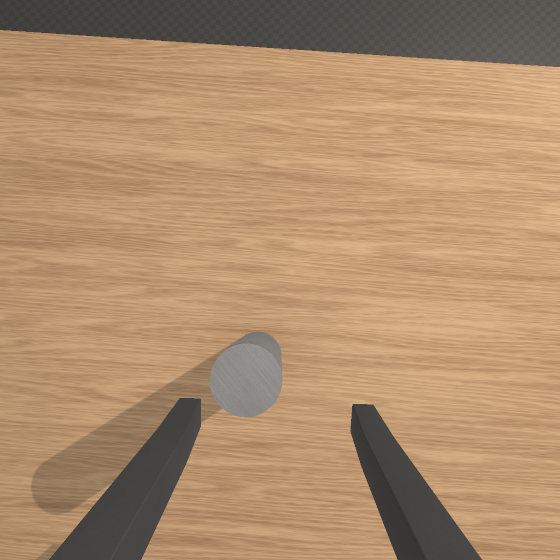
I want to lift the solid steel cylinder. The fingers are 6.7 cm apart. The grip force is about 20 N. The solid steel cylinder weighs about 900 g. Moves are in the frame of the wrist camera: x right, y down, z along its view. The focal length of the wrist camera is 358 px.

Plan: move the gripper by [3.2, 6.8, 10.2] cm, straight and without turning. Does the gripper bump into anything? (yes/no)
no

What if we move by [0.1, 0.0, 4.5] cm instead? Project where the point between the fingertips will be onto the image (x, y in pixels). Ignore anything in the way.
[278, 385]

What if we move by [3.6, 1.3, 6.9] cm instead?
[333, 394]

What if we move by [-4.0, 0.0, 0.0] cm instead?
[186, 415]
